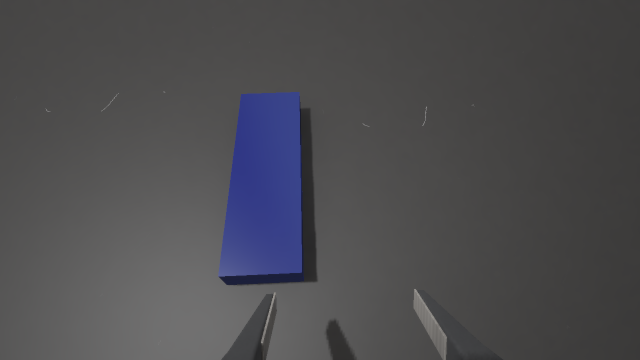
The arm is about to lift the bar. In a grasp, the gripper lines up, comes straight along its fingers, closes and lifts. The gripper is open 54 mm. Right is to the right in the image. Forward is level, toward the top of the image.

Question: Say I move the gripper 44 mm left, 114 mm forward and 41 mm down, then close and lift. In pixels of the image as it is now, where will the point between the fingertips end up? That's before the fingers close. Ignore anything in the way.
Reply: [271, 140]

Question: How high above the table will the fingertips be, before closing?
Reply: 15 mm

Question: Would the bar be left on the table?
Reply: No.

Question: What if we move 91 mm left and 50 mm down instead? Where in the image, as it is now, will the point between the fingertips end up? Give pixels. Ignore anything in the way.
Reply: [168, 319]

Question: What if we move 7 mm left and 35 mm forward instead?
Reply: [325, 219]

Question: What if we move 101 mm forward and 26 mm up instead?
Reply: [339, 74]

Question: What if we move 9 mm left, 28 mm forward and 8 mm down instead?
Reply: [322, 238]

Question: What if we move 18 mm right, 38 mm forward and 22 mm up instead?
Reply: [391, 187]
